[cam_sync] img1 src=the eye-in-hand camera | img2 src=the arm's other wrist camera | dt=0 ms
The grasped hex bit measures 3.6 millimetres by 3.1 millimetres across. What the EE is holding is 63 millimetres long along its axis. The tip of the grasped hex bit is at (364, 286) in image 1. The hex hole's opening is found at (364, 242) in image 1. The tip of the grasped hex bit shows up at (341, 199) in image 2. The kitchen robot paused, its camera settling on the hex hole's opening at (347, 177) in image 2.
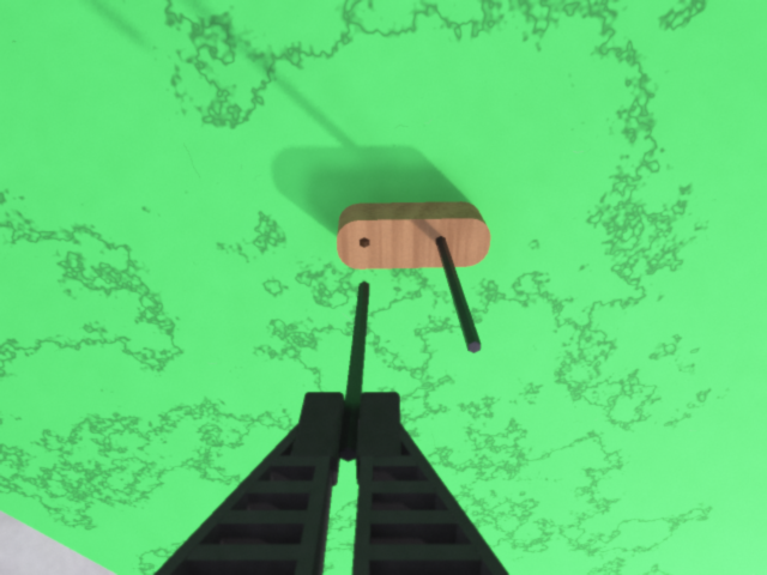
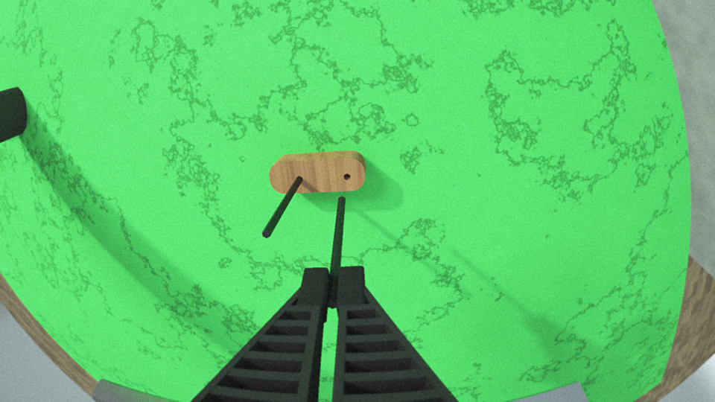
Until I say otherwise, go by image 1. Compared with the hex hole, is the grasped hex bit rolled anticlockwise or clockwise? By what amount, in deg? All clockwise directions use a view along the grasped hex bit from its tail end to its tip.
Hard to tell from this view: somewhere between 26.0° clockwise and 4.0° anticlockwise. A closer look or another angle would help.
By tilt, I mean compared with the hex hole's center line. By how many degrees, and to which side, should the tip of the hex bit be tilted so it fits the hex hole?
2.6° to the left
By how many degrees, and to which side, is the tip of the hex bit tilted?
2.6° to the right
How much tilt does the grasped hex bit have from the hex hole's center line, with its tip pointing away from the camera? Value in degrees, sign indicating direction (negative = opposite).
3.3
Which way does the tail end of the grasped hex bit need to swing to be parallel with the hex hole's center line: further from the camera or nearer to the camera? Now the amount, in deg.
3.3° further
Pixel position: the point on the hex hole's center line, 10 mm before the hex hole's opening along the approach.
(364, 256)
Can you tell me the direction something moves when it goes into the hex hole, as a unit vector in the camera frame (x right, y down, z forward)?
[-0.04, -0.52, 0.85]
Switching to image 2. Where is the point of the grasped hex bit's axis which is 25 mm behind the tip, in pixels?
(339, 230)
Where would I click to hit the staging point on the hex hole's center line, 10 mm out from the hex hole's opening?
(345, 183)
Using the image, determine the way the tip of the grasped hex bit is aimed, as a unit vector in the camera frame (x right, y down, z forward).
[0.00, -0.47, 0.88]
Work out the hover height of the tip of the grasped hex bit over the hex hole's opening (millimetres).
28.8
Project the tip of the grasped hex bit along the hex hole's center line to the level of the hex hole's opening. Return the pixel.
(347, 176)
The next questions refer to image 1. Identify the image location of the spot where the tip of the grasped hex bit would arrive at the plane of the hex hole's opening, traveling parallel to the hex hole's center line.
(364, 242)
